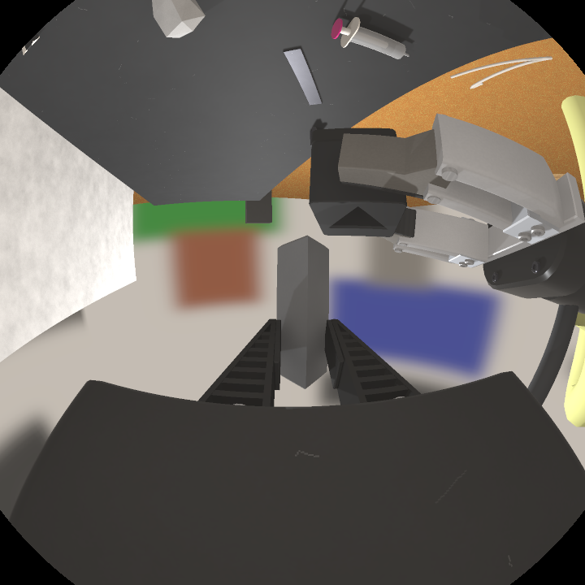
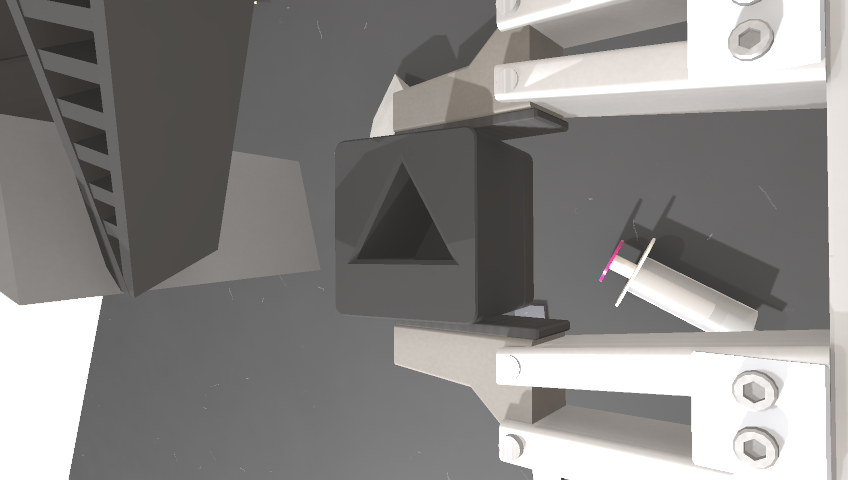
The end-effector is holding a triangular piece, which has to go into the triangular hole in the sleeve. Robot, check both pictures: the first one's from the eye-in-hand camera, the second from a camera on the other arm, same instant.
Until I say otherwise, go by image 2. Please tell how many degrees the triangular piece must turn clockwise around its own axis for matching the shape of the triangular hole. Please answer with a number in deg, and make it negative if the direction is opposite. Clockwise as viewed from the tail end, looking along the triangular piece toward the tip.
-18
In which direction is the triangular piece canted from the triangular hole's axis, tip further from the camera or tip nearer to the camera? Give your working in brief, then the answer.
If it were straight, the triangular piece would be seen about 43° from end-on
It's seen about 41° from end-on
Its tail end leans 43 - 41 = 2° nearer to the camera, so its tip points further from the camera
Final answer: further
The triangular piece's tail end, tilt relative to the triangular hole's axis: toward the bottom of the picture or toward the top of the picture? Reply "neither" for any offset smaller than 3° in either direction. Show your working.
Tip at (289, 222)
50 mm back along its center line: (41, 221)
If it were straight, that would be at (32, 209)
The difference has a component of 11.0 px toward the bottom of the picture
At about 7.34 px/mm, that's 11.0 / 7.34 = 1.5 mm
Its tail end leans asin(1.5 / 50) = 2° that way, so its tip points toward the top of the picture
Final answer: neither
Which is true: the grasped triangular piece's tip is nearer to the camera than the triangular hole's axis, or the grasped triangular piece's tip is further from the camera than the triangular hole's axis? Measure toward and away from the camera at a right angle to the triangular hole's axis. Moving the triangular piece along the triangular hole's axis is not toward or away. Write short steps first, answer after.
Image 2: tip at (289, 222), triangular hole at (400, 226)
Image 1: tip at (304, 242), triangular hole at (358, 222)
Let g be the gap along the axis, d the offset away from image 2's camera, and s the offset downward in image 2
s ≈ 0.5 mm
In image 2 it looks 24.1 mm out along the axis: 0.53 g + 0.85 d = 24.1
In image 1 it looks 8.5 mm out along the axis: 0.93 g - 0.03 d + 0.36 s = 8.5
Solving: g = 9.7 mm, d = 22.3 mm
Final answer: further
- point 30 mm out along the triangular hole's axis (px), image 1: (356, 293)
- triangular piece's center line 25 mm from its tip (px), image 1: (304, 301)
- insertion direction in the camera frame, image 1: [0.07, -1.00, 0.05]
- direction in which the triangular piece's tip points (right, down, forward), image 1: [0.01, -1.00, 0.03]
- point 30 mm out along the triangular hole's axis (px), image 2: (303, 221)
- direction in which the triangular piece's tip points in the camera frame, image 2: [0.45, -0.02, 0.89]
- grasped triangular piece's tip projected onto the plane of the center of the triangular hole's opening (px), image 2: (318, 224)
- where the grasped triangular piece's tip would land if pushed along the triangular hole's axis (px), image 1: (306, 221)
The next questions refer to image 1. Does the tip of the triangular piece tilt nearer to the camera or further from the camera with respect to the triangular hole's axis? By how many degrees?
2° nearer
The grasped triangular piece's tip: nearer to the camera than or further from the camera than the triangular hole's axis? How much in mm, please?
1.6 mm further
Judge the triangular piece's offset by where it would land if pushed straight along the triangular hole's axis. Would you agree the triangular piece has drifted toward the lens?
No
